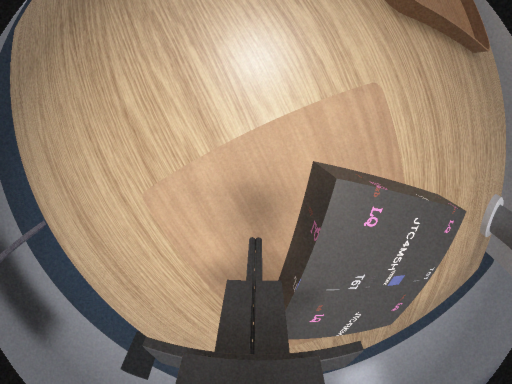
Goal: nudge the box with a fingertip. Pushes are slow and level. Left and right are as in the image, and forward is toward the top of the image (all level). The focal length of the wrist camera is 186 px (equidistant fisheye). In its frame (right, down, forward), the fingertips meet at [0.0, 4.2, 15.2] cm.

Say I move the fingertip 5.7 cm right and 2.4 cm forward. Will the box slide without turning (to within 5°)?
No.

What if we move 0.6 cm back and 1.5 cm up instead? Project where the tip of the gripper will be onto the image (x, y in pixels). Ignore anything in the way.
[255, 259]

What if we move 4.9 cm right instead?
[312, 241]

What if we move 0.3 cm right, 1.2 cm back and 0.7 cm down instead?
[259, 248]

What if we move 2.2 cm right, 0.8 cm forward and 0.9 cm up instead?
[283, 240]
